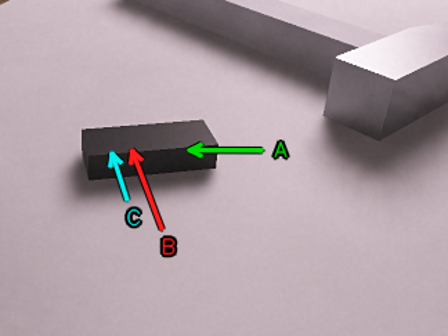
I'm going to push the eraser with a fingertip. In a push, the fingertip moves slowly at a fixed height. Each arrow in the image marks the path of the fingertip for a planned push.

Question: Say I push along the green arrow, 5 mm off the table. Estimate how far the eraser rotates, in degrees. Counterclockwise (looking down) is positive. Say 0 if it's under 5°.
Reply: 0
